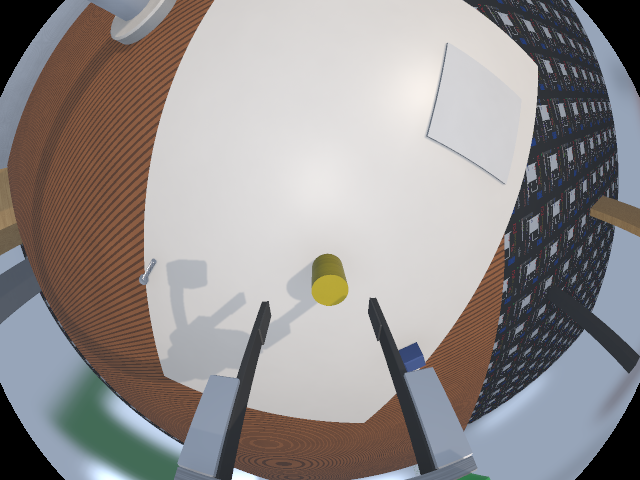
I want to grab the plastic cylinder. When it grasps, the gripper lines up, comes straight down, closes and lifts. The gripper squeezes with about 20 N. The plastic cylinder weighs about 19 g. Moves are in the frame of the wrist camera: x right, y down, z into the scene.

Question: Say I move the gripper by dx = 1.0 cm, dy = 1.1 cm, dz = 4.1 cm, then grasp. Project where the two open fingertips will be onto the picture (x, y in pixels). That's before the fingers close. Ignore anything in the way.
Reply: (293, 306) and (369, 303)

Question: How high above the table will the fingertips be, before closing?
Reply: 2.5 cm

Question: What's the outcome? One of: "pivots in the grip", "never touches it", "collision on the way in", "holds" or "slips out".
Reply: never touches it
